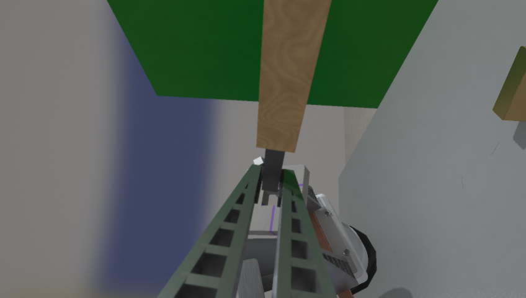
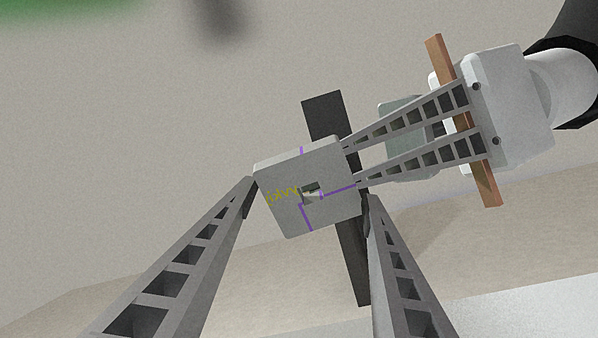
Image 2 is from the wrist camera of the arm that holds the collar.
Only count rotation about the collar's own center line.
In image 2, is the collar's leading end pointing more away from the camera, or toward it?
Away

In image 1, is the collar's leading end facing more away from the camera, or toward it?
Toward

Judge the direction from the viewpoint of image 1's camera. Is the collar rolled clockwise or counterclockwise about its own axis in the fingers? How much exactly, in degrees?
Clockwise, 27.7 degrees

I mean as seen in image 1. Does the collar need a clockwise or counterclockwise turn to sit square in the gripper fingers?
Counterclockwise
